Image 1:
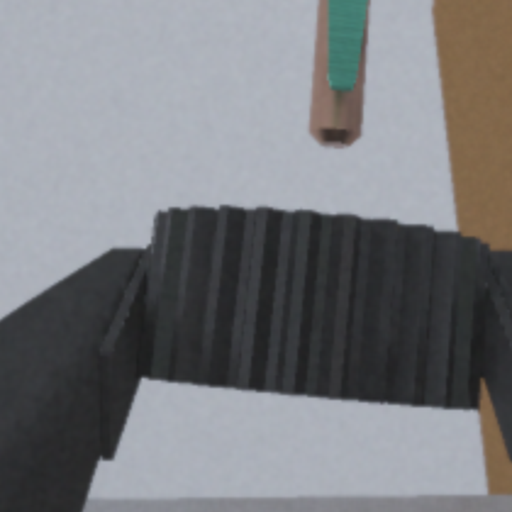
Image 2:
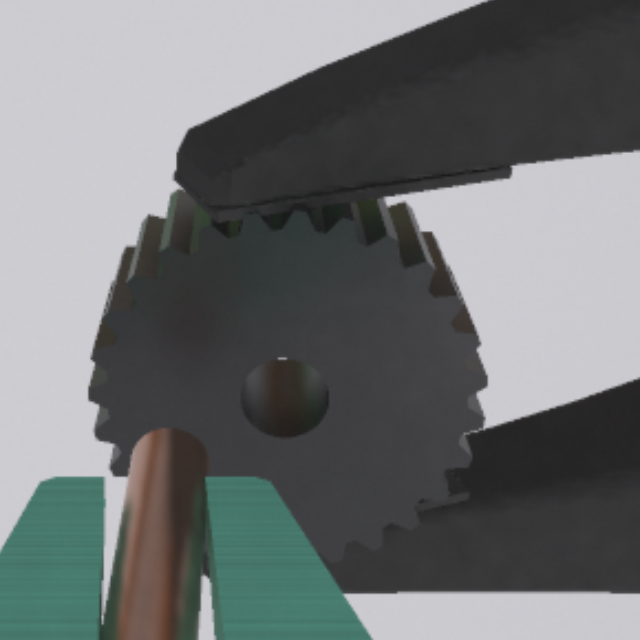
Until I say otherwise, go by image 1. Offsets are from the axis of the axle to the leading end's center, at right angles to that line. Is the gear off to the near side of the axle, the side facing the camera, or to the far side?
near
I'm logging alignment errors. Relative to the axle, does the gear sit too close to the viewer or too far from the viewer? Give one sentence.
It sits too close to the viewer.
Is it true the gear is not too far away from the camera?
Yes
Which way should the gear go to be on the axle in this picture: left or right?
right
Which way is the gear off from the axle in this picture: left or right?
left
